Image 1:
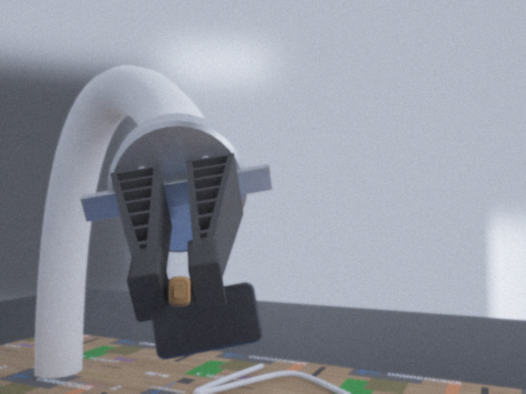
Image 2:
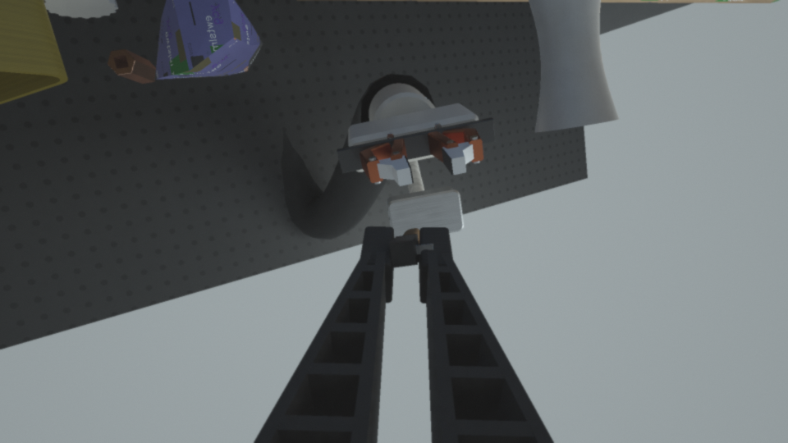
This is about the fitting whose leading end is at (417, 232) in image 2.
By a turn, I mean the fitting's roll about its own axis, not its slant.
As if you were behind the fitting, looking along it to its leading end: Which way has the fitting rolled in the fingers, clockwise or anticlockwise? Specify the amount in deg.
Anticlockwise, 9.3°
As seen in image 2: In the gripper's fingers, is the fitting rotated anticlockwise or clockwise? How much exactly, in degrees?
Anticlockwise, 9.3°
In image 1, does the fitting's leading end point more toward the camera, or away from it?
Toward
